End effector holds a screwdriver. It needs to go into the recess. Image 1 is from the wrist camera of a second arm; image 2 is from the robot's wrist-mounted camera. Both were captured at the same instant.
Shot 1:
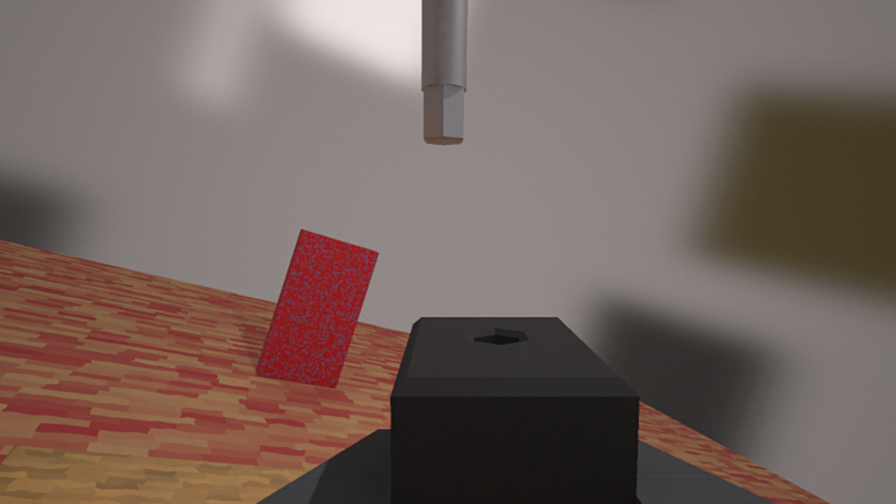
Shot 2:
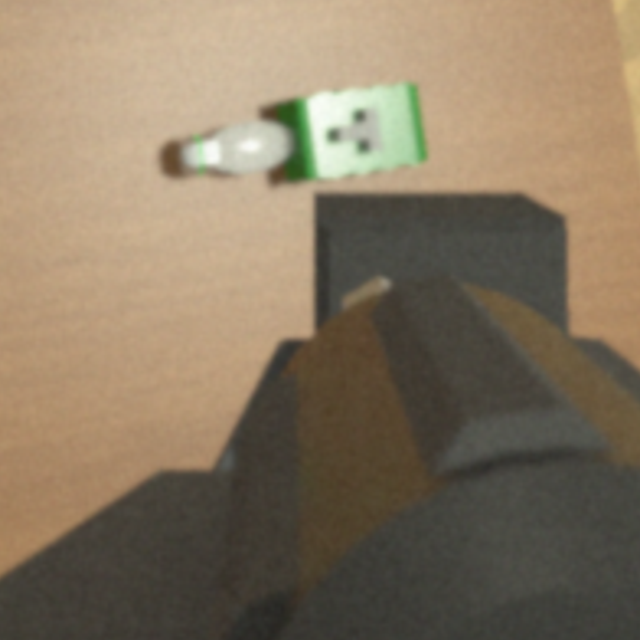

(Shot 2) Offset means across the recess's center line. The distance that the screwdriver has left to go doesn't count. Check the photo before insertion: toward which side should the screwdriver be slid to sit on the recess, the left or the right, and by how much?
The right, 9.8 mm
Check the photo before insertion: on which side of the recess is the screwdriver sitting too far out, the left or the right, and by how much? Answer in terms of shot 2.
The left, 9.8 mm
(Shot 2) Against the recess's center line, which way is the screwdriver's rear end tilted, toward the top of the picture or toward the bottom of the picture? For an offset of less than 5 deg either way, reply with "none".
none
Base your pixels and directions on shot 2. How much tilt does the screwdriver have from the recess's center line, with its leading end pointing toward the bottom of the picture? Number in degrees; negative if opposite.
+1
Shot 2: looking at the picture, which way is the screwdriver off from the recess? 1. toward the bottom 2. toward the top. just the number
2
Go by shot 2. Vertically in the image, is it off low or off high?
High
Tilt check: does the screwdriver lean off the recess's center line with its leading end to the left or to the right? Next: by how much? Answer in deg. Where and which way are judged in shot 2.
1 deg left
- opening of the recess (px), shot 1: [497, 336]
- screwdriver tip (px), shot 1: [443, 142]
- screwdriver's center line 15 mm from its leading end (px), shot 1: [444, 63]
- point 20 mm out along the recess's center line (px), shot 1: [498, 224]
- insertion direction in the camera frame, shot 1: [0.00, 1.00, 0.08]
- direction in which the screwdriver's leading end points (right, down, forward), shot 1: [-0.01, 1.00, 0.07]
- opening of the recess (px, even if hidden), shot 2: [444, 362]
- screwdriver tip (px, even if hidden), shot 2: [379, 318]
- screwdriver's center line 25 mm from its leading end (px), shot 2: [394, 357]
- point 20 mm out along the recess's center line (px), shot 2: [459, 393]
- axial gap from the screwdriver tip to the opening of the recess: 35.7 mm
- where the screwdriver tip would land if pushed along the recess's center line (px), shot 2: [366, 277]
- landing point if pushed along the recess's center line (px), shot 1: [443, 322]
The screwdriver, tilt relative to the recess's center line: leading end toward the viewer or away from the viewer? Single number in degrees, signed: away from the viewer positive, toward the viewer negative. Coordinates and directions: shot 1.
-1
